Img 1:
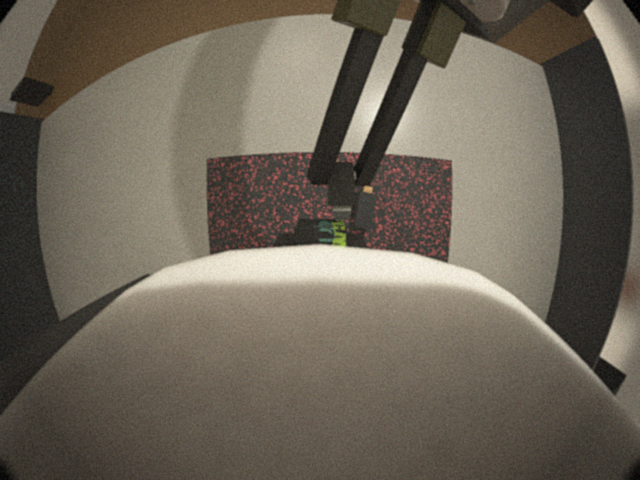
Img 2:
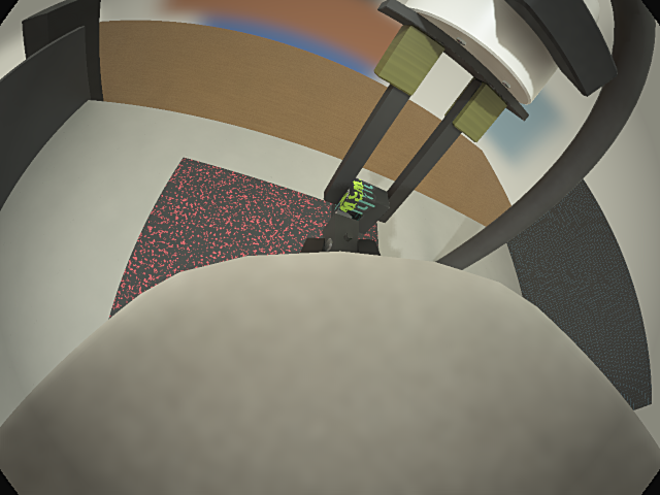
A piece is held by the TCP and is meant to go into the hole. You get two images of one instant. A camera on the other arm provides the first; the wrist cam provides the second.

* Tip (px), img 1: (340, 219)
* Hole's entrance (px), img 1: (326, 221)
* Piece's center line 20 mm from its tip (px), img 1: (340, 188)
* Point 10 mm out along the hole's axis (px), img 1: (327, 205)
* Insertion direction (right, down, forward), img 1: [-0.01, 0.97, 0.23]
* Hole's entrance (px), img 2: (351, 217)
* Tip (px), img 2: (340, 214)
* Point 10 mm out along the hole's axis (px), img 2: (351, 228)
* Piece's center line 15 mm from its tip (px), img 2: (340, 232)
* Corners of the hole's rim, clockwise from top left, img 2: (348, 209), (363, 215), (354, 225), (340, 219)
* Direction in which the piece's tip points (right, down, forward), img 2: [0.02, -0.83, 0.55]
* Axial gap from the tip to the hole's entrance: 1.3 mm
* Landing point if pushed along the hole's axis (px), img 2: (340, 213)
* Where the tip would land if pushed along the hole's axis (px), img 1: (340, 221)
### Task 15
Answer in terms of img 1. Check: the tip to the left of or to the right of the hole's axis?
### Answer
Right
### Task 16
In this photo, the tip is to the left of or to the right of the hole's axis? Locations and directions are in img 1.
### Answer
Right
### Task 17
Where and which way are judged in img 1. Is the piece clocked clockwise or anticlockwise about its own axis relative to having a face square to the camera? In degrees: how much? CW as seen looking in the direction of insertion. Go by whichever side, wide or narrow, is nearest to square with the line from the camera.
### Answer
5° anticlockwise
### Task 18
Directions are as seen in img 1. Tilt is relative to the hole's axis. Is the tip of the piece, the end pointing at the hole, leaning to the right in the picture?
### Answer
Yes
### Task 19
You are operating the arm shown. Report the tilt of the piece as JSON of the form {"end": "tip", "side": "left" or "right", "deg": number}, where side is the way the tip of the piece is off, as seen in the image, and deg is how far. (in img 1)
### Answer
{"end": "tip", "side": "right", "deg": 2}
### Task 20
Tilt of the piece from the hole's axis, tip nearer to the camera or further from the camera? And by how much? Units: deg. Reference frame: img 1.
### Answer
1° nearer
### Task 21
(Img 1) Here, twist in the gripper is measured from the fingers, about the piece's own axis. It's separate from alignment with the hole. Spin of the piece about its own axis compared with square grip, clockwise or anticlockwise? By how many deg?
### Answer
26° clockwise
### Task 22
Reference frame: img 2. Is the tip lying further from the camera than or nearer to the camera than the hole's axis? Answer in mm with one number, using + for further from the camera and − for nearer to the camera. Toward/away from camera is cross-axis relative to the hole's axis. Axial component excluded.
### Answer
-4.2
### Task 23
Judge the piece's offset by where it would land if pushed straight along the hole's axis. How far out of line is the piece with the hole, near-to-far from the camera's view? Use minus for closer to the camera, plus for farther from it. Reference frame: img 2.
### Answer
-4.2 mm
